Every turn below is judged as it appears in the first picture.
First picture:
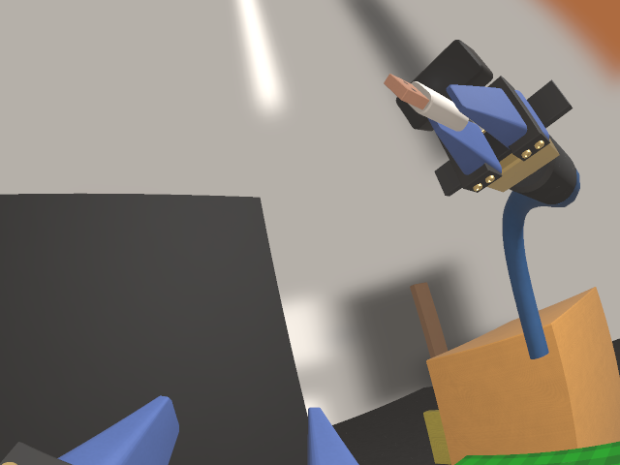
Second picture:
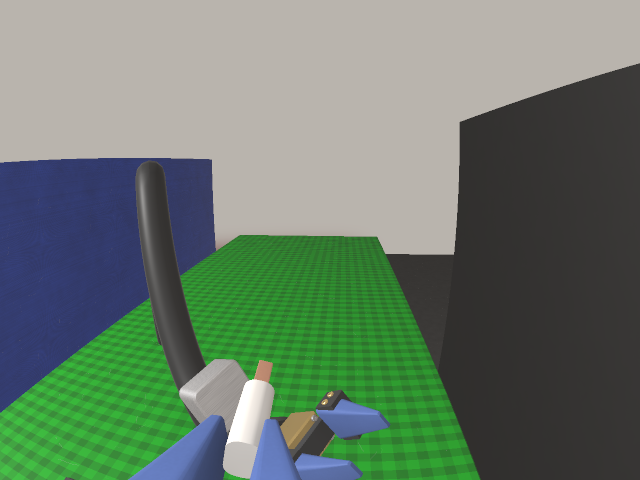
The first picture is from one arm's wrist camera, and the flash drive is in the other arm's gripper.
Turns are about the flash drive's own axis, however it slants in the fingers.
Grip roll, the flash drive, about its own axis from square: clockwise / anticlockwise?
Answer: anticlockwise
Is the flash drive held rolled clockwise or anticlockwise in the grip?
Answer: anticlockwise
